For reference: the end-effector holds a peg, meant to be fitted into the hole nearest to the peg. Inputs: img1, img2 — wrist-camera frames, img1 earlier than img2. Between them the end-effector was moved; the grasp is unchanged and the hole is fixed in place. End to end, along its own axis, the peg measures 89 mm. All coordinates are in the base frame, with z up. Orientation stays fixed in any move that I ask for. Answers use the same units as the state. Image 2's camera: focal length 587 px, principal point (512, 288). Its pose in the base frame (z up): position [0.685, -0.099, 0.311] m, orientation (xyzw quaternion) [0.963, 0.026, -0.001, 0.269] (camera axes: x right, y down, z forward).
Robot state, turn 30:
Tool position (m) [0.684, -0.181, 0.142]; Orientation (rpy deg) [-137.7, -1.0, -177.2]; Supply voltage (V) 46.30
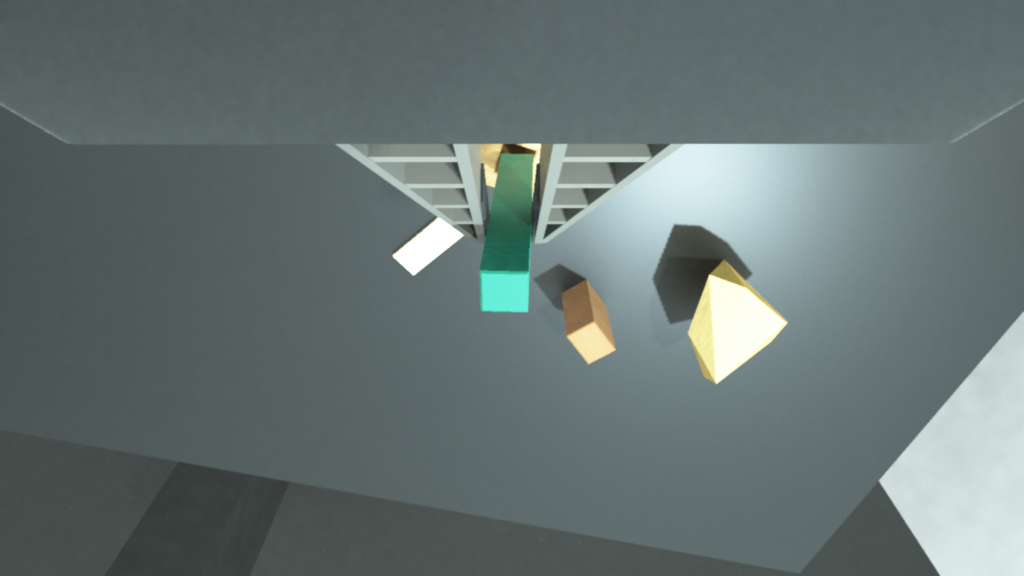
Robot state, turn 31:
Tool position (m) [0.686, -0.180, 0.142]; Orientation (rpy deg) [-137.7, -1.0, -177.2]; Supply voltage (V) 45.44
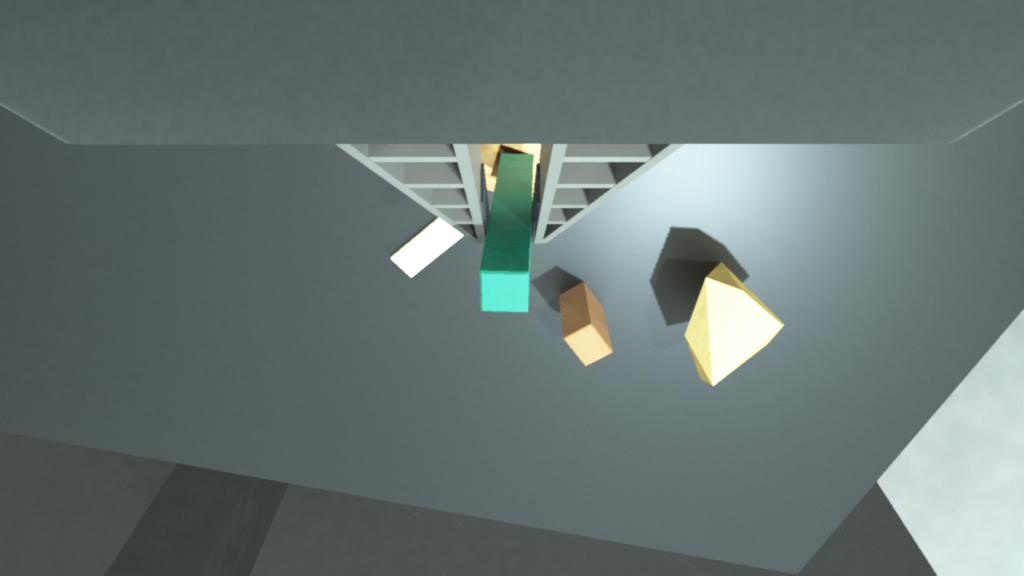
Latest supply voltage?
45.44 V
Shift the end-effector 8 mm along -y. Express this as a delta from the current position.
[0.000, -0.008, 0.000]
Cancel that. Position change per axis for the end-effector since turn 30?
[0.002, 0.001, 0.000]
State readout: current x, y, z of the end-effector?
[0.686, -0.180, 0.142]
